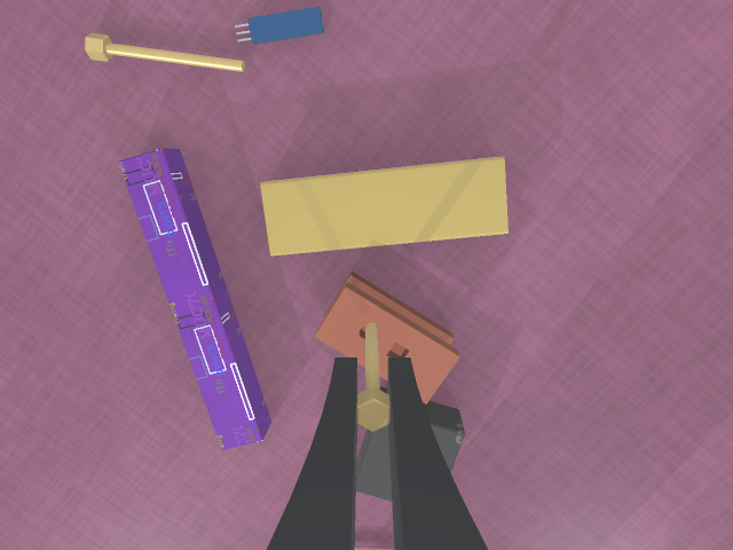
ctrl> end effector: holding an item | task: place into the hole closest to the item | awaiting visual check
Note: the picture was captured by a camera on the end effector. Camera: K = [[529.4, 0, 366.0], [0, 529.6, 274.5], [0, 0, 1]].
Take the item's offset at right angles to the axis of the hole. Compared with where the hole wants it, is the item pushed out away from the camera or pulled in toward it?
Pulled in

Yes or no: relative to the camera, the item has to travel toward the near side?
No

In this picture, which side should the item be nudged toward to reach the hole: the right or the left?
It should be nudged toward the left.

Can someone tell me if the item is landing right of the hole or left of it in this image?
It's landing right of it.

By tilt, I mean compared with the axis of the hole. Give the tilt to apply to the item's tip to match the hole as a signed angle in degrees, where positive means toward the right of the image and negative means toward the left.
+4°

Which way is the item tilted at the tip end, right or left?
Left

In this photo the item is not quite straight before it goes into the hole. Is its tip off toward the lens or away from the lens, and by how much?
Toward the lens, 3°

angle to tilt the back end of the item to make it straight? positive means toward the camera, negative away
+3°
